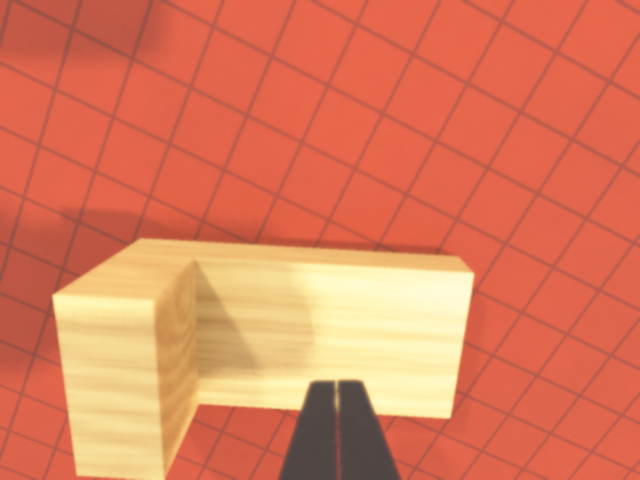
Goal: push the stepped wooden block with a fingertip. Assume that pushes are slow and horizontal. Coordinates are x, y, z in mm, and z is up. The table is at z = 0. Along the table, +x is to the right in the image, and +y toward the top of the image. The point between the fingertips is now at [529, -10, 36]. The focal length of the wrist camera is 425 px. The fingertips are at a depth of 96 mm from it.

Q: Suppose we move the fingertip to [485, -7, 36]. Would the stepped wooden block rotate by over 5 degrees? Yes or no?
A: No
